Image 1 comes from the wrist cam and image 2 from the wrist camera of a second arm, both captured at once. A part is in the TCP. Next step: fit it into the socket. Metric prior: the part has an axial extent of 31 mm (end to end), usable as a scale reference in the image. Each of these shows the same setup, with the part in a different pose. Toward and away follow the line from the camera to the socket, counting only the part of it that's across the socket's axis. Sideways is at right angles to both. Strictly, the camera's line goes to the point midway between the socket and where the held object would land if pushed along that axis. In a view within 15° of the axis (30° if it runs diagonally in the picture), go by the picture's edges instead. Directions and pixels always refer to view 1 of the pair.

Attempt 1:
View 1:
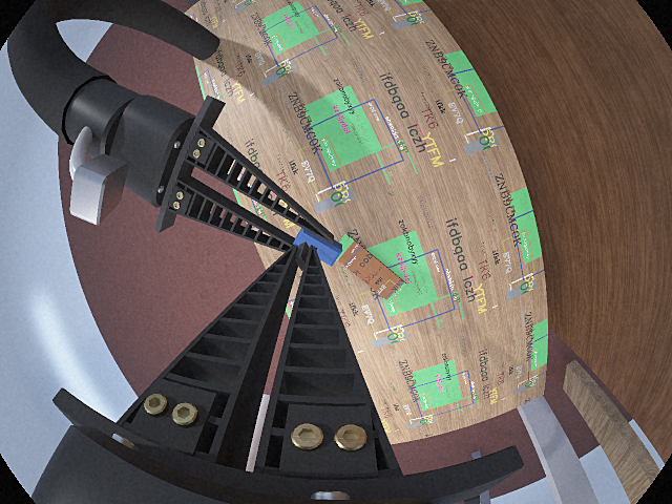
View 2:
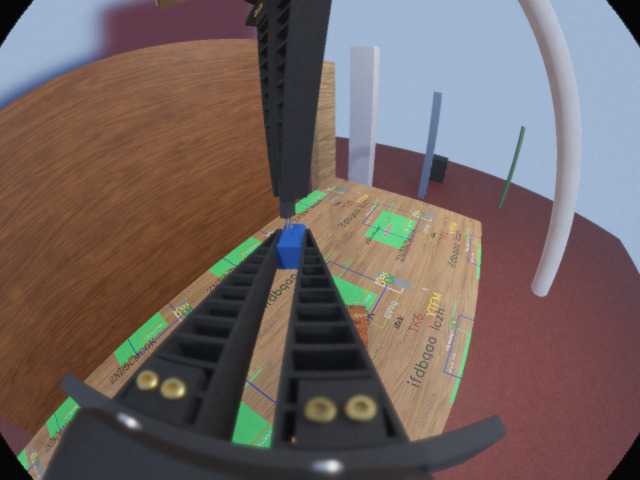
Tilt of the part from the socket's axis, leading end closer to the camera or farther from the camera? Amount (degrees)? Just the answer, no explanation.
0°

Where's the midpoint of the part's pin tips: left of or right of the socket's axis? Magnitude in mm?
Left, 5.1 mm

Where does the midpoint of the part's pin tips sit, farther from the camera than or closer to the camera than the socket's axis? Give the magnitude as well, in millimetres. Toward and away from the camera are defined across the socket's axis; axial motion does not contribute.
Closer, 2.8 mm

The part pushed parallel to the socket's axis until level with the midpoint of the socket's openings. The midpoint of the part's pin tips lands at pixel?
(307, 241)

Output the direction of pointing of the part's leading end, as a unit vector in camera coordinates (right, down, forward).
[-0.01, -0.37, 0.93]

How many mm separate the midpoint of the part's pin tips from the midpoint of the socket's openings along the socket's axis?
4.7 mm

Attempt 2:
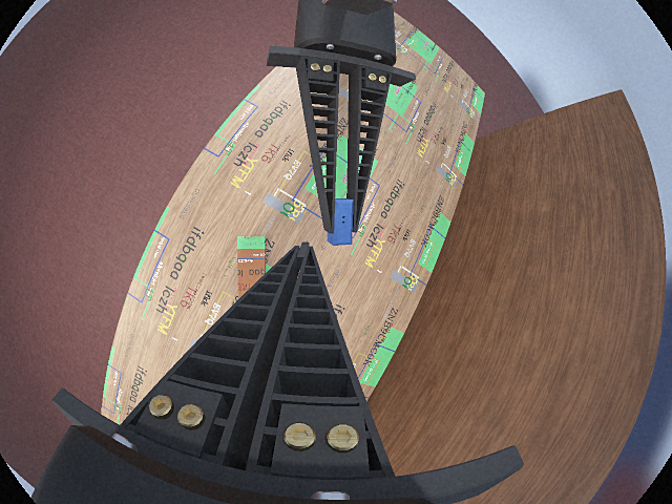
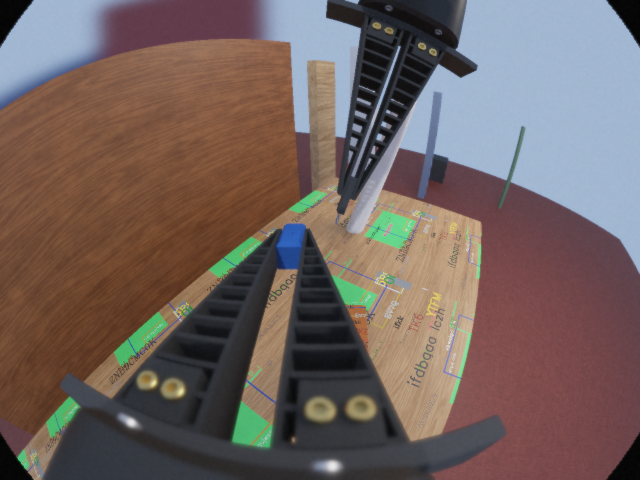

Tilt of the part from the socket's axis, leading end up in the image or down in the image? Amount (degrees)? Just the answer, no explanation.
Up, 5°

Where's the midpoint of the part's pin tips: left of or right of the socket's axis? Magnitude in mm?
Left, 26.2 mm

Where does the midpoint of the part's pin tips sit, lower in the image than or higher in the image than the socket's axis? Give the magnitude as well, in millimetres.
Lower, 14.7 mm

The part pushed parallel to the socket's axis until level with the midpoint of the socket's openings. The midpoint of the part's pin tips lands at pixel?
(306, 243)

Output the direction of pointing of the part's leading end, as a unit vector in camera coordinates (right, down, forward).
[-0.01, -0.37, 0.93]

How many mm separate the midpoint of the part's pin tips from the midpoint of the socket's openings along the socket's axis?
0.5 mm

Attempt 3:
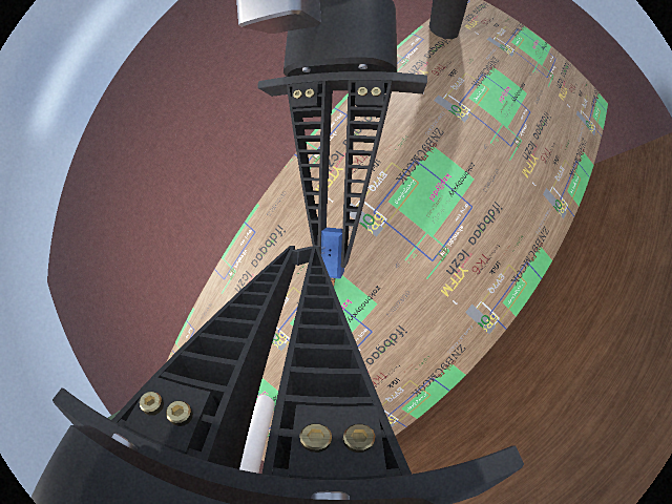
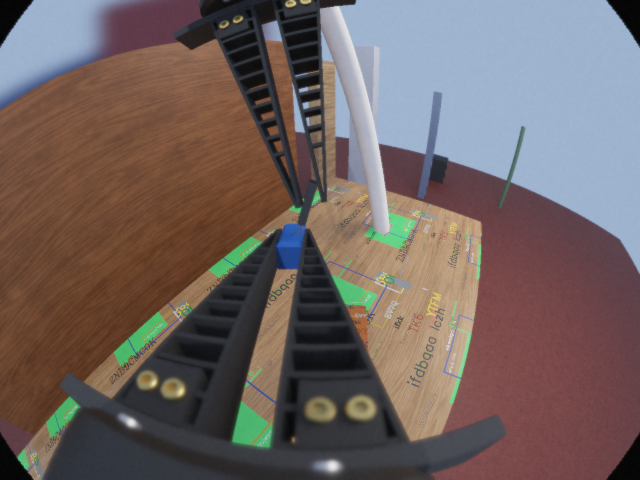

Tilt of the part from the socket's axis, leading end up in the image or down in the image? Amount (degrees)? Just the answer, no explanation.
Down, 7°

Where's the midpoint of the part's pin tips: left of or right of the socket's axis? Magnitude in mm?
Left, 3.6 mm

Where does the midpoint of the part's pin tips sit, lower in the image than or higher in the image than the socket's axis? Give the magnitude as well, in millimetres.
Higher, 1.7 mm

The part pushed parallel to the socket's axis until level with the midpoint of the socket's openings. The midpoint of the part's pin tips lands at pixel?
(324, 250)

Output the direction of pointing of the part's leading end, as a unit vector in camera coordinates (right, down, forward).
[0.48, -0.14, 0.87]

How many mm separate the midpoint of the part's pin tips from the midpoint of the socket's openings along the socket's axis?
0.5 mm

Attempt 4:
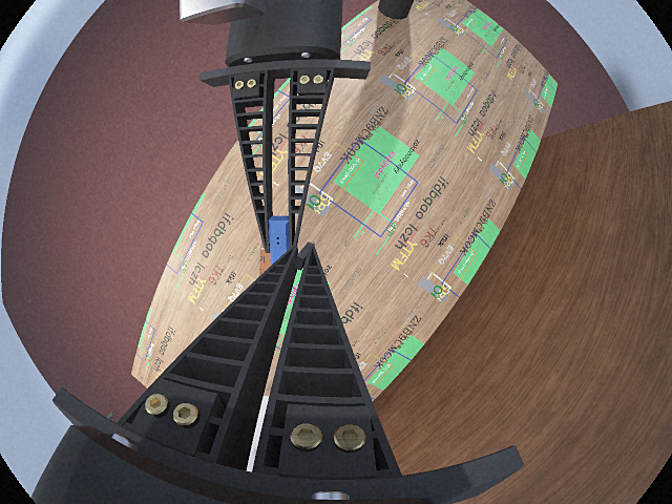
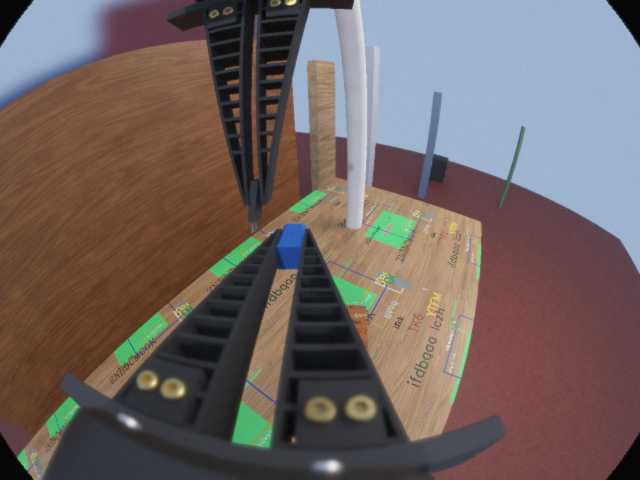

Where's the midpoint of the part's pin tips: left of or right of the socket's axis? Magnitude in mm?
Right, 22.1 mm

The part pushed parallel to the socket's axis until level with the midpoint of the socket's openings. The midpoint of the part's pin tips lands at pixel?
(312, 244)

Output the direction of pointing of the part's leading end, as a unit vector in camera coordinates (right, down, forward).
[0.16, -0.35, 0.92]

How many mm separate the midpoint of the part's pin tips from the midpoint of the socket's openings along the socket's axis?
0.3 mm

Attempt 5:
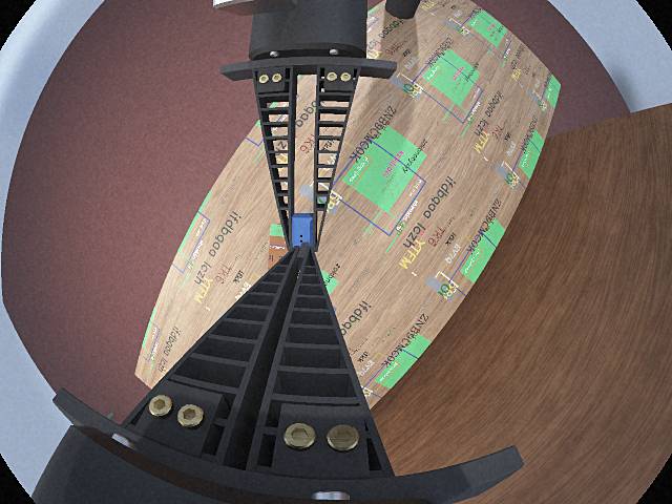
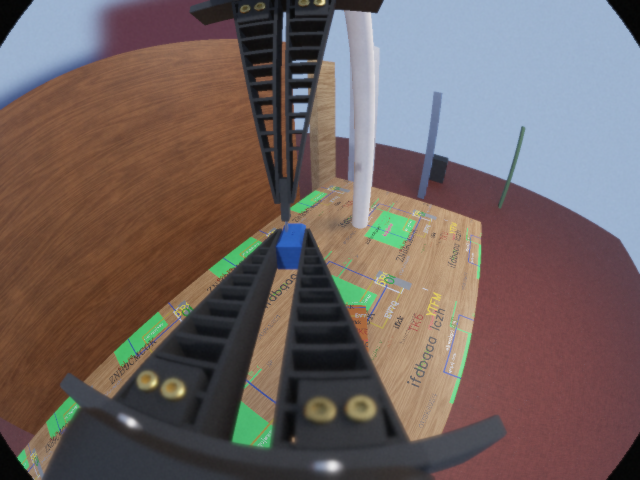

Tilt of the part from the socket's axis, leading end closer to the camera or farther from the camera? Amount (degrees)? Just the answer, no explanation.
0°

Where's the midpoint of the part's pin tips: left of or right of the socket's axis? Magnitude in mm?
Right, 4.7 mm

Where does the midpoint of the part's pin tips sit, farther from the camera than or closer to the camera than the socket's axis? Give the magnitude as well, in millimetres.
Farther, 2.1 mm

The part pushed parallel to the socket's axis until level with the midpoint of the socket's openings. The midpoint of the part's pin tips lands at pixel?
(307, 243)

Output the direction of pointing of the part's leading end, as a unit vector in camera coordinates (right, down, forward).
[-0.01, -0.37, 0.93]

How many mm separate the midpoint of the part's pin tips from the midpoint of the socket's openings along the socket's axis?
0.1 mm
